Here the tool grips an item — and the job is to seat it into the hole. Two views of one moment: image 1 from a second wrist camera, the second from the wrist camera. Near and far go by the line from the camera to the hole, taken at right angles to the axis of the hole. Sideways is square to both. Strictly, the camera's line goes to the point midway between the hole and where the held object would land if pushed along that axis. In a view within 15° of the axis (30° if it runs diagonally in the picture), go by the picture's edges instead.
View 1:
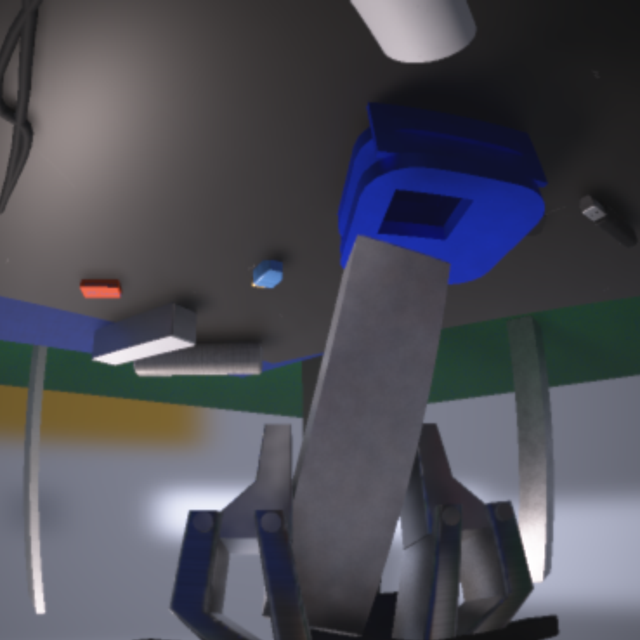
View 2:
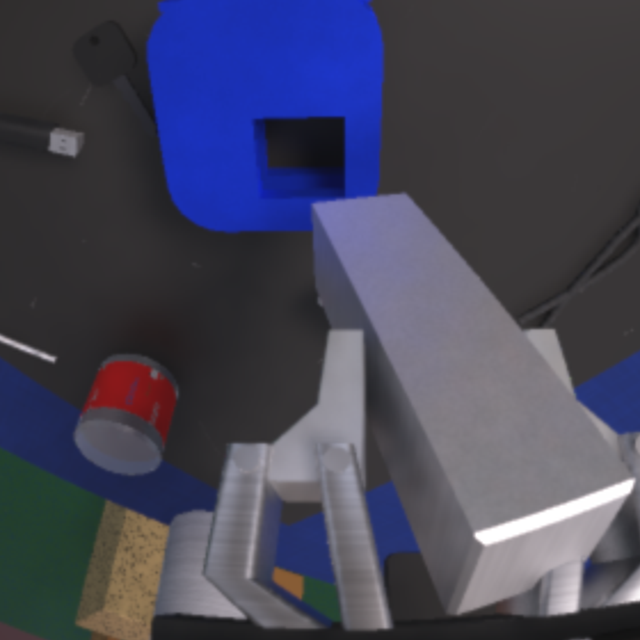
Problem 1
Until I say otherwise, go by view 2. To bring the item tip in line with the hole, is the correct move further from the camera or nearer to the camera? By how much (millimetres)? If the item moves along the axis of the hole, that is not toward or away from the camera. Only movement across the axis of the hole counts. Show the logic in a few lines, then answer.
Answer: View 2: tip at (358, 238), hole at (300, 159)
View 1: tip at (393, 264), hole at (423, 216)
Let g be the gap along the axis, d the offset away from view 2's camera, and s the offset to the right in view 2
s ≈ 18.7 mm
In view 2 it looks 19.9 mm out along the axis: 0.41 g + 0.9 d - 0.12 s = 19.9
In view 1 it looks 13.1 mm out along the axis: 0.83 g - 0.49 d - 0.25 s = 13.1
Solving: g = 28.3 mm, d = 11.7 mm
Answer: 11.7 mm nearer
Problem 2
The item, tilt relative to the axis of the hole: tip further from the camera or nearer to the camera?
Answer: further
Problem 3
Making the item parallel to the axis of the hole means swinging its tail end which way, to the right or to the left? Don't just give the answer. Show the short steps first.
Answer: Tip at (358, 238)
50 mm back along its center line: (420, 345)
If it were straight, that would be at (363, 363)
The difference has a component of 55.6 px to the right
At about 4.58 px/mm, that's 55.6 / 4.58 = 12.1 mm
Its tail end leans asin(12.1 / 50) = 14° that way, so its tip points to the left
Answer: left
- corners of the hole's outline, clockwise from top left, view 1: (395, 189), (474, 200), (445, 240), (377, 233)
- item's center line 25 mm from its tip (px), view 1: (378, 341)
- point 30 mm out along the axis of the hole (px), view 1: (435, 290)
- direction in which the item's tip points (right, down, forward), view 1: [0.25, -0.97, 0.05]
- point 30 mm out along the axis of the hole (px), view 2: (293, 203)
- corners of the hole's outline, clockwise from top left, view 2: (252, 118), (345, 116), (345, 197), (259, 198)
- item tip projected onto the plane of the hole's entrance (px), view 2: (356, 193)
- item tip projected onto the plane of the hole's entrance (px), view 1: (383, 191)
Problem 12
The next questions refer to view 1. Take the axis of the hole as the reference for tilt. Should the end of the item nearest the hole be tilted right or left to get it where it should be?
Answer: left
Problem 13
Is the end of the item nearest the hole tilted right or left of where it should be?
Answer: right
